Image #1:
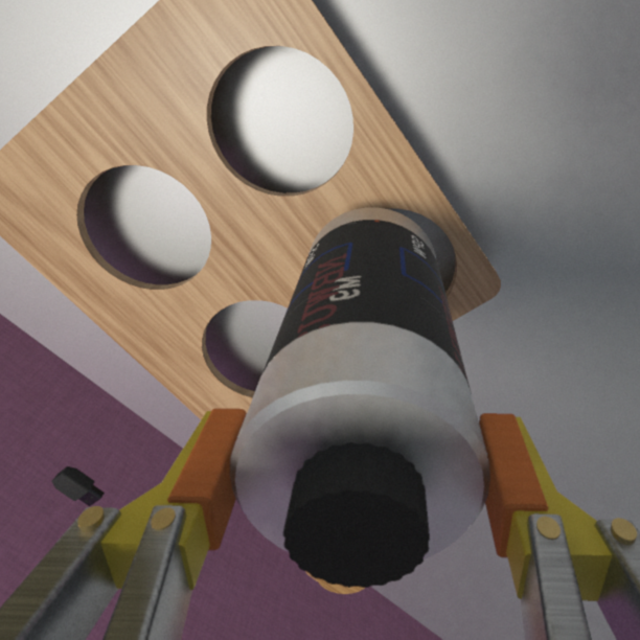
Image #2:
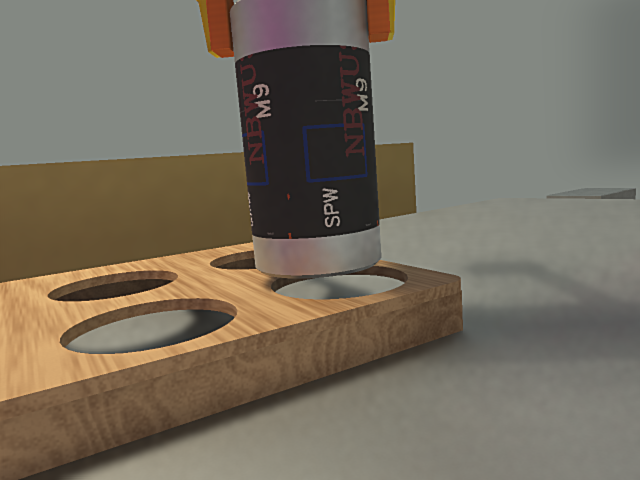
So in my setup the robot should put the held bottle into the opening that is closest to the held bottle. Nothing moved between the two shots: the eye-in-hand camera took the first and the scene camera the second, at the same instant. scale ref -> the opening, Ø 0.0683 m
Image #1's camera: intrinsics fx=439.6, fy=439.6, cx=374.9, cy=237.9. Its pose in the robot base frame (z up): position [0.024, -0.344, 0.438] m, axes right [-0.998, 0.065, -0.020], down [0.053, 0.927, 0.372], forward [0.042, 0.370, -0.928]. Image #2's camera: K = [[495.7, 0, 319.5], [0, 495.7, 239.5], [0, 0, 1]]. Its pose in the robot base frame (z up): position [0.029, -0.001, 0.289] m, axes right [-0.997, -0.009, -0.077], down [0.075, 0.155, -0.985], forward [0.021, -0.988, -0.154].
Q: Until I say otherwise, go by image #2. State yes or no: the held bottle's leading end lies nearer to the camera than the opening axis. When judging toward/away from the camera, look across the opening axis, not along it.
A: No
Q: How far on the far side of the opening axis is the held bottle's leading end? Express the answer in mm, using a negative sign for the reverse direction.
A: 6.5
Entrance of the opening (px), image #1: (391, 270)
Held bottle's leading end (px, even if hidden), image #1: (372, 266)
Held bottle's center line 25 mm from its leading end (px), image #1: (370, 290)
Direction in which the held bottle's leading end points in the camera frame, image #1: [0.02, -0.38, 0.92]
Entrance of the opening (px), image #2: (338, 280)
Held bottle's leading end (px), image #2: (318, 263)
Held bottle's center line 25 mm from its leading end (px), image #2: (314, 215)
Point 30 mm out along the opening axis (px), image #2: (334, 220)
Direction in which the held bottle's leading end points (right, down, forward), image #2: [0.08, 0.98, 0.16]
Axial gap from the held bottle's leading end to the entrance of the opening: 7.7 mm
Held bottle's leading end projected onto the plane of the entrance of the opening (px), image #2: (319, 278)
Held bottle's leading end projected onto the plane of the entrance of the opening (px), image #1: (372, 260)
